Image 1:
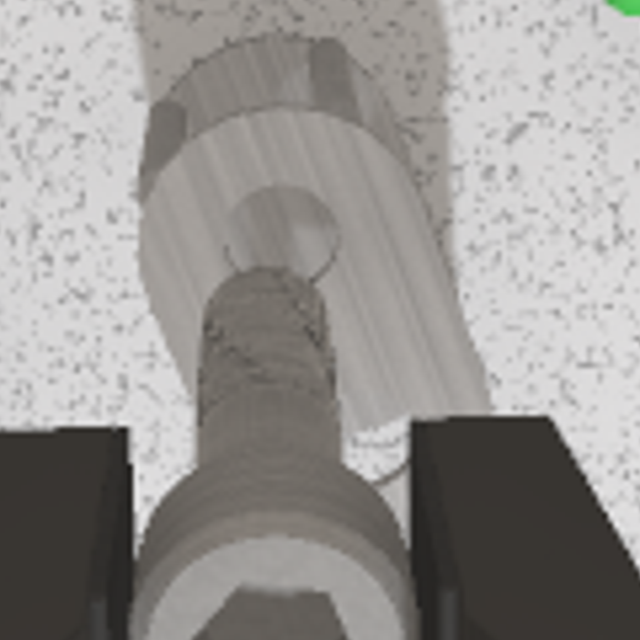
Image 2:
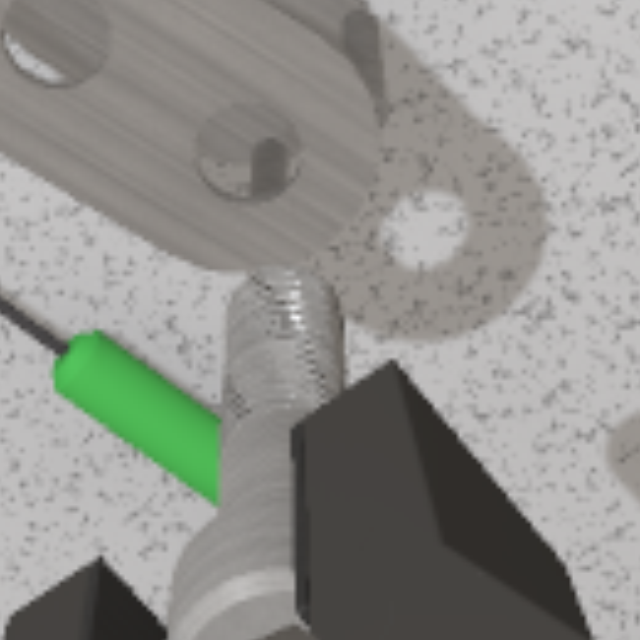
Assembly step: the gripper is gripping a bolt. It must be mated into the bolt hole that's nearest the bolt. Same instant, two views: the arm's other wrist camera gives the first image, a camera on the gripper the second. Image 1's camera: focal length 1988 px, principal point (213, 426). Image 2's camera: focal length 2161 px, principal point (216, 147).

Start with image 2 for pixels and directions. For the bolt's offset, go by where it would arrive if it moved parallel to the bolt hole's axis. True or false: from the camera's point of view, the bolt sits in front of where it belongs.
False

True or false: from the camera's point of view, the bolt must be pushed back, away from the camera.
False

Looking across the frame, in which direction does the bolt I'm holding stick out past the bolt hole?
To the right.

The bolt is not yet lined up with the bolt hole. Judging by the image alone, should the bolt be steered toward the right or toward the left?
Toward the left

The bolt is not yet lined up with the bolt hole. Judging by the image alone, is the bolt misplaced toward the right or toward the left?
Toward the right
